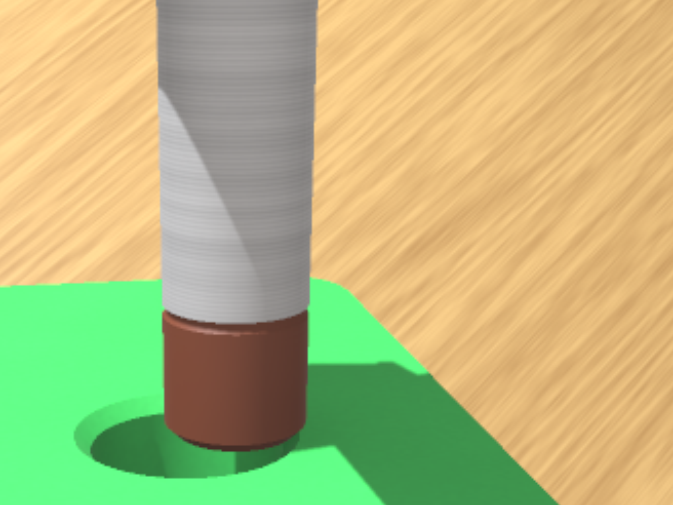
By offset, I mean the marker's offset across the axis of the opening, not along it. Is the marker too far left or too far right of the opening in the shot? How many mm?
Right, 4 mm
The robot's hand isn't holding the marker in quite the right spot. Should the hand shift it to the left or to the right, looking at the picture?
It should shift it to the left.
